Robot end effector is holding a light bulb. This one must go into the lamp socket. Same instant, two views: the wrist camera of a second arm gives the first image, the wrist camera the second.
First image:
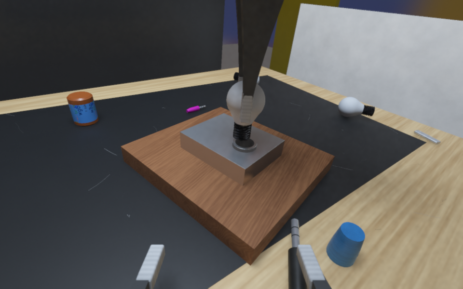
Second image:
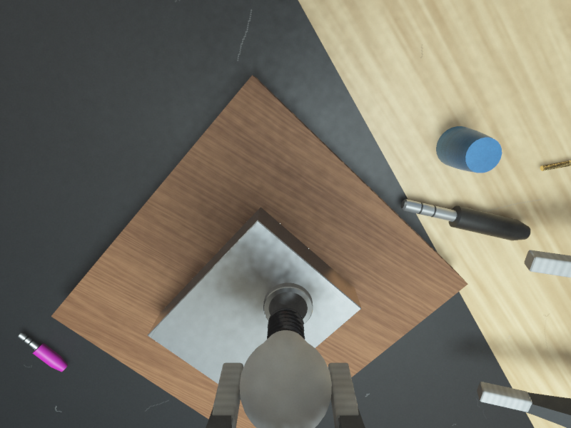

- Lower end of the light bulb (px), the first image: (241, 136)
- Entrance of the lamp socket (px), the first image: (244, 142)
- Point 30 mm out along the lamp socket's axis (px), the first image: (248, 114)
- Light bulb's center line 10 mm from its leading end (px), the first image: (242, 127)
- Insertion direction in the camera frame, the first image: [-0.08, 0.84, 0.54]
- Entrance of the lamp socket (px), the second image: (288, 308)
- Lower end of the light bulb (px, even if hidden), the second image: (285, 322)
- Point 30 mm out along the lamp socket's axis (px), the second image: (288, 352)
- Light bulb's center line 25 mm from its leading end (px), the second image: (285, 360)
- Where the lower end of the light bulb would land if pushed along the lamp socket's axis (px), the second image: (285, 315)
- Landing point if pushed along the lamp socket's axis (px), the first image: (240, 141)
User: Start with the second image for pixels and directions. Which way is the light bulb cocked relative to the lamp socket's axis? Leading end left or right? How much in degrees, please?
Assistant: 0°
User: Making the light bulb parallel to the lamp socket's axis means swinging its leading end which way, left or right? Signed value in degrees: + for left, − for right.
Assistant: 0
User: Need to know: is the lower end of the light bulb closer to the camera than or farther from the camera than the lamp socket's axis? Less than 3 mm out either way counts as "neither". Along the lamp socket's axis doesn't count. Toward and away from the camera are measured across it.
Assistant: Farther
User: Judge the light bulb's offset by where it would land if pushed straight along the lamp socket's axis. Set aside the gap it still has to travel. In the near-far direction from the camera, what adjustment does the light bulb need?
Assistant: Move it nearer the camera.
